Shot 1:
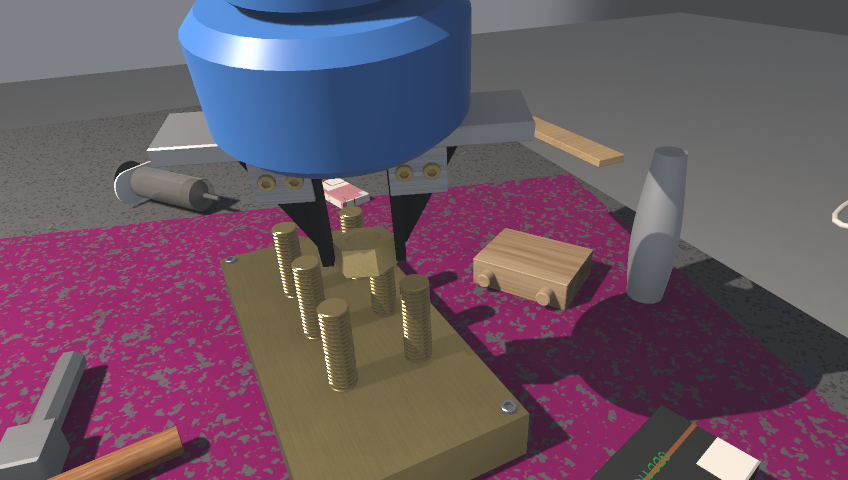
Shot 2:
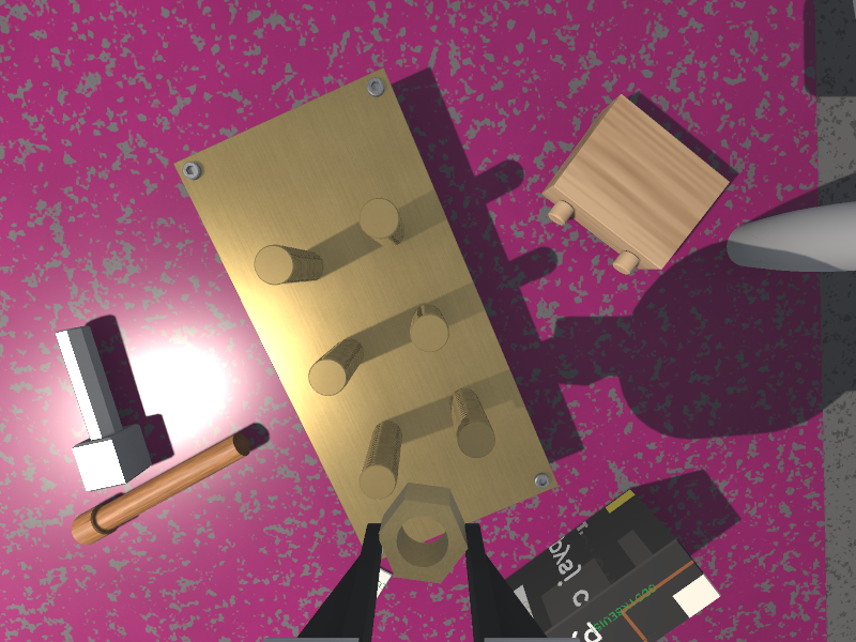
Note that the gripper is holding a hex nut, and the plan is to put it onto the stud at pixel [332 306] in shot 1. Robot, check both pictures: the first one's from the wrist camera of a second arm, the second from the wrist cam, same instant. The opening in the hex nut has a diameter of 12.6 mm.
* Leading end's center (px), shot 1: [367, 264]
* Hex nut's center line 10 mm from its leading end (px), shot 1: [363, 238]
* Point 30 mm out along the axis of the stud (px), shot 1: [322, 235]
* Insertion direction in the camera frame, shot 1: [0.04, 0.87, 0.49]
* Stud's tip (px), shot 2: [377, 482]
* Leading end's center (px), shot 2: [424, 519]
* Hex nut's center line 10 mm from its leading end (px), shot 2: [422, 541]
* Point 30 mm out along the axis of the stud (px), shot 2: [364, 548]
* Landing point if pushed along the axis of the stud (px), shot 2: [424, 485]
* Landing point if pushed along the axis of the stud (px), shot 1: [371, 305]
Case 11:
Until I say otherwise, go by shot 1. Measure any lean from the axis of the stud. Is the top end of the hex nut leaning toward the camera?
No
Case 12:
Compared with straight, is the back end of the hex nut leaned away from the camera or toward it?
Away from the camera
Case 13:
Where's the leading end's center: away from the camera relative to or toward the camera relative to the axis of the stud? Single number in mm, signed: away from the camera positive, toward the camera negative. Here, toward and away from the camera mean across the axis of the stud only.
-2.9
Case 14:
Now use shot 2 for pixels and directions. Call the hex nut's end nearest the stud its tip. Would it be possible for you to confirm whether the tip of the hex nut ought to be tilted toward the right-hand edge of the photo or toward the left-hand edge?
It ought to be tilted toward the left-hand edge.
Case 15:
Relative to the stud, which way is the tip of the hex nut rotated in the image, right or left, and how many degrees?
Right, 4 degrees
